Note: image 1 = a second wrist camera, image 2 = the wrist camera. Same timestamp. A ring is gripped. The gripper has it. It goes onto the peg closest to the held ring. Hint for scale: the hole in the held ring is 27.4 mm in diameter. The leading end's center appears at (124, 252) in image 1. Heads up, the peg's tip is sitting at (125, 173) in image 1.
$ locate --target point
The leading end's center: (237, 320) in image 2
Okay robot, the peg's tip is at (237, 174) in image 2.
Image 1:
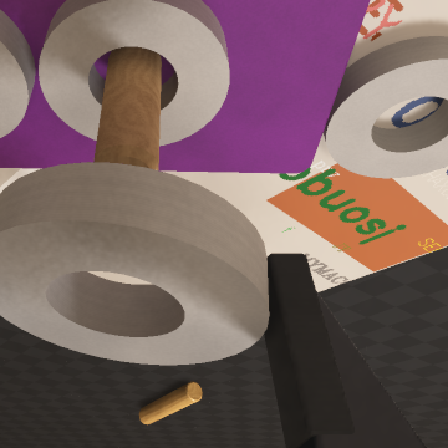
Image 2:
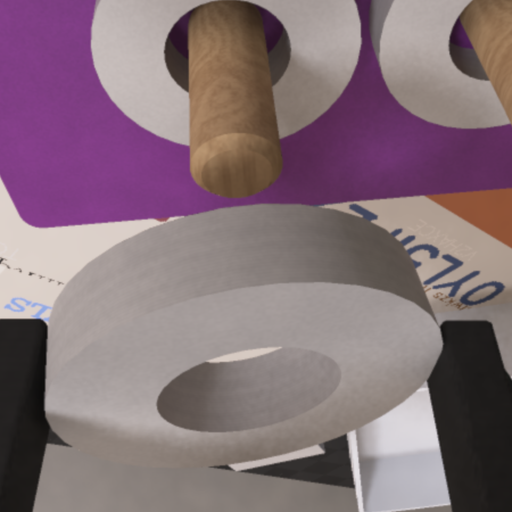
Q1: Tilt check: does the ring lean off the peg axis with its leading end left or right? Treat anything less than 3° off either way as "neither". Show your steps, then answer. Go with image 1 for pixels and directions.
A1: Leading end at (124, 252)
10 mm back along its center line: (116, 296)
If it were straight, that would be at (121, 297)
The difference has a component of 4.9 px left
At about 5.07 px/mm, that's 4.9 / 5.07 = 1.0 mm
Its rear end leans asin(1.0 / 10) = 6° that way, so its leading end points right
Answer: right
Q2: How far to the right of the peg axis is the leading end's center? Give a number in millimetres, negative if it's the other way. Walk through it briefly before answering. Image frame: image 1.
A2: Leading end at (124, 252), peg at (125, 173)
Gap along the axis ≈ 26.3 mm
Pushed straight on, it lands at (131, 158)
Its miss has a component of 5.0 px right
Scale that way ≈ 3.98 px/mm
Offset = 5.0 / 3.98 = 1.3 mm
Answer: 1.3
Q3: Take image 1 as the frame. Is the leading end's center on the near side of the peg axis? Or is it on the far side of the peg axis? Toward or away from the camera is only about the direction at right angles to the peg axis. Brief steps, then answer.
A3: Image 1: leading end at (124, 252), peg at (125, 173)
Image 2: leading end at (237, 320), peg at (237, 174)
Let g be the gap along the axis, d the offset away from image 1's camera, and s the offset to the right in image 1
s ≈ 1.3 mm
In image 1 it looks 16.7 mm out along the axis: 0.77 g + 0.64 d = 16.7
In image 2 it looks 23.1 mm out along the axis: 0.74 g - 0.67 d - 0.06 s = 23.1
Solving: g = 26.3 mm, d = -5.5 mm
Answer: near side
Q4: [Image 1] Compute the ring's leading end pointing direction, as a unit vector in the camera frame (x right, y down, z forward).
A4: [0.16, -0.73, 0.67]
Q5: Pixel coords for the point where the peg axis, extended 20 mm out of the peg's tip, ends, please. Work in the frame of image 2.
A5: (244, 267)
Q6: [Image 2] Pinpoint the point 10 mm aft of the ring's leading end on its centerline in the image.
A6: (247, 379)
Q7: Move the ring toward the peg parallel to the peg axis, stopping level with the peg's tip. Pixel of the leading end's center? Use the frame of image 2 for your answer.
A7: (229, 195)
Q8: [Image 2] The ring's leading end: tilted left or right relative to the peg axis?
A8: left
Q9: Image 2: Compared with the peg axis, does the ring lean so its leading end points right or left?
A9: left
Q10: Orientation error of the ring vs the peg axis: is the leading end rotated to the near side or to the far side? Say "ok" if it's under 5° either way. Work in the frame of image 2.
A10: ok
